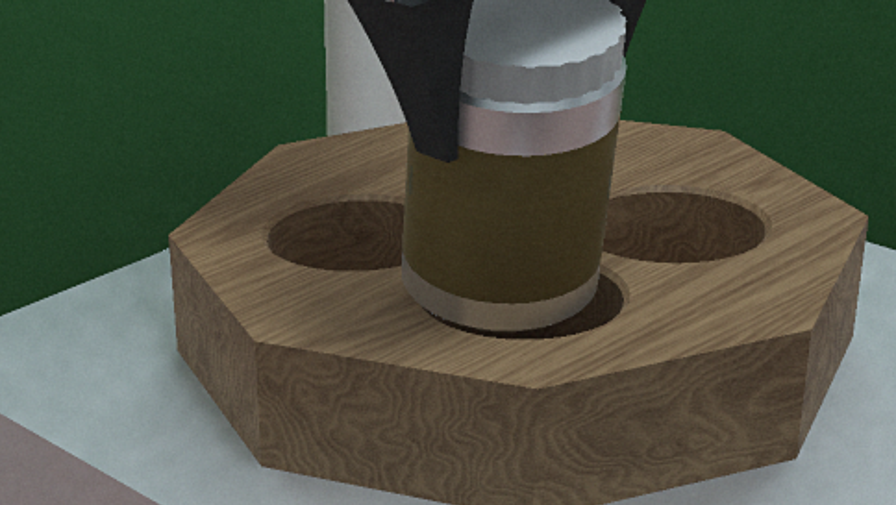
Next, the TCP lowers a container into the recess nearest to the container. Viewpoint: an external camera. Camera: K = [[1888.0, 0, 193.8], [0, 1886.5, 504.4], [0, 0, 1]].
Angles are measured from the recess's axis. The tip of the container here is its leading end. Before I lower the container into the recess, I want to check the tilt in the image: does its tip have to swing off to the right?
Yes

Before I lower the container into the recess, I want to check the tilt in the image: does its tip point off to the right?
No

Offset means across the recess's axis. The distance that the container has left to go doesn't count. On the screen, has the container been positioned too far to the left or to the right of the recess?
It has been positioned too far to the left.

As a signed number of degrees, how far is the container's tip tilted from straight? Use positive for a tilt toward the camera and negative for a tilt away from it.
-9°
